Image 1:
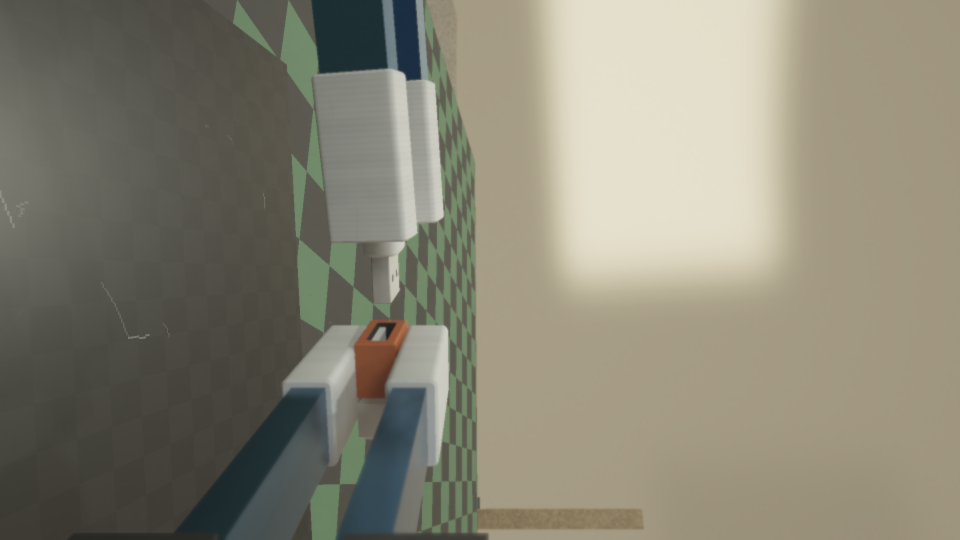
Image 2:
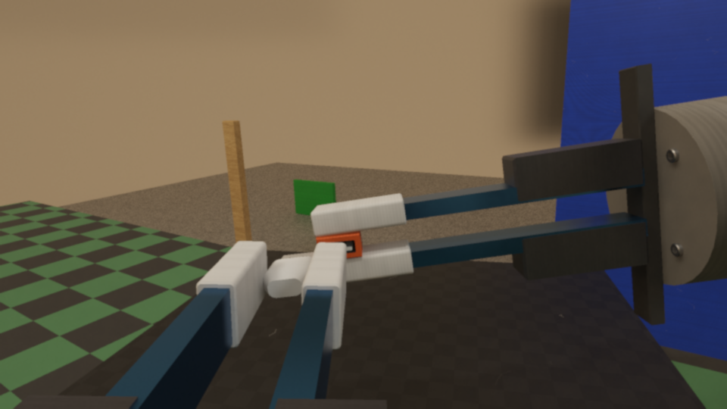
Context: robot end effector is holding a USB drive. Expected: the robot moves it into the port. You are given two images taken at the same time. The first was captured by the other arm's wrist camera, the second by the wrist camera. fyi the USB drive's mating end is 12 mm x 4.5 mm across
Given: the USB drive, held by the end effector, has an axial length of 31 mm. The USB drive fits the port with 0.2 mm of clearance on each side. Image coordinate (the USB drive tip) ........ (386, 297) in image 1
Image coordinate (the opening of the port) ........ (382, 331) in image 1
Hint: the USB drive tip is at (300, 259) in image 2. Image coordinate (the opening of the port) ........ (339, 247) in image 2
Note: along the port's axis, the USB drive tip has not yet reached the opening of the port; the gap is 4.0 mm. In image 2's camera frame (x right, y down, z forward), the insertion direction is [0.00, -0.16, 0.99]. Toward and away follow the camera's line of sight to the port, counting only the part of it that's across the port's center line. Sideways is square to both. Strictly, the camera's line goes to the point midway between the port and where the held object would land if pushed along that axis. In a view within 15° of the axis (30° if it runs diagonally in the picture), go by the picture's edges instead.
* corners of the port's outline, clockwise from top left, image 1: (377, 322), (397, 322), (387, 340), (365, 340)
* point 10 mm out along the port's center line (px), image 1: (380, 289)
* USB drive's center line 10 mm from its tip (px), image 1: (385, 258)
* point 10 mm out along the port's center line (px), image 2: (337, 255)
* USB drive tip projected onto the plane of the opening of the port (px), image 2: (301, 256)
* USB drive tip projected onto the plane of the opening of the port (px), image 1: (387, 311)
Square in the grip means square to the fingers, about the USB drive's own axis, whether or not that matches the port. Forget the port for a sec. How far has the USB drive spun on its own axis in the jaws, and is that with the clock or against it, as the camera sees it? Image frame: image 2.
8 degrees against the clock
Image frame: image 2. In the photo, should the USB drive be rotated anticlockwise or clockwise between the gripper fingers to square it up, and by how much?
It should be rotated 8° clockwise between the fingers.
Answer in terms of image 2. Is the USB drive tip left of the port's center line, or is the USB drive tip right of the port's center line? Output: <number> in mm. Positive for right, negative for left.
-12.2
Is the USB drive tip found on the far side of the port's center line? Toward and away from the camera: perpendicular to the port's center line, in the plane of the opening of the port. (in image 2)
yes
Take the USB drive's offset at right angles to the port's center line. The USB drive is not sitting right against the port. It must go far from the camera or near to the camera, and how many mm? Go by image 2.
Near to the camera, by 8.4 mm.
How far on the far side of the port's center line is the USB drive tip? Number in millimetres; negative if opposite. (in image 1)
14.7
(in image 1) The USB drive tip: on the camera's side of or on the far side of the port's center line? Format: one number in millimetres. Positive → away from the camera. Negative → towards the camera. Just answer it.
14.7
